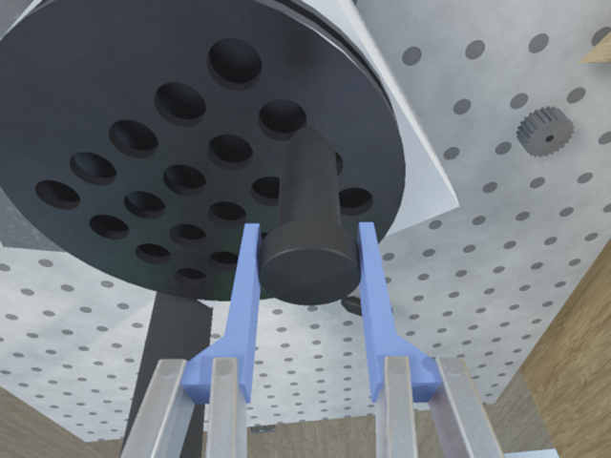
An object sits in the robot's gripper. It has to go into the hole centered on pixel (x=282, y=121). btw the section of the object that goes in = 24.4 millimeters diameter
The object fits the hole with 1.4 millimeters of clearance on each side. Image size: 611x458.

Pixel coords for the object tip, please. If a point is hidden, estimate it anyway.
(308, 136)
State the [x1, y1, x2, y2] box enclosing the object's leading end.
[296, 126, 320, 146]
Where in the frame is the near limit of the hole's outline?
(282, 99)
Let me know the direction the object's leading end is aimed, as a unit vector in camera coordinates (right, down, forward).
[0.00, -0.76, 0.66]
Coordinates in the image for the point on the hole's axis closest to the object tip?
(280, 158)
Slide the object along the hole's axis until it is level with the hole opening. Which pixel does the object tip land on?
(307, 99)
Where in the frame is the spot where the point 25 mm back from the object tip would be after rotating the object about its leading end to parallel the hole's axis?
(308, 171)
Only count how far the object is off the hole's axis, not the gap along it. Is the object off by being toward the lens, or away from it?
Toward the lens, 14.0 mm.
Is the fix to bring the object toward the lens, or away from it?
Away from the lens, 14.0 mm.
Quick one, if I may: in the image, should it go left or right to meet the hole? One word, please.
left
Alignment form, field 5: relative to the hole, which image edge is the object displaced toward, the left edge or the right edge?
Right edge
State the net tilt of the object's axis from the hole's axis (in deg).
0.0
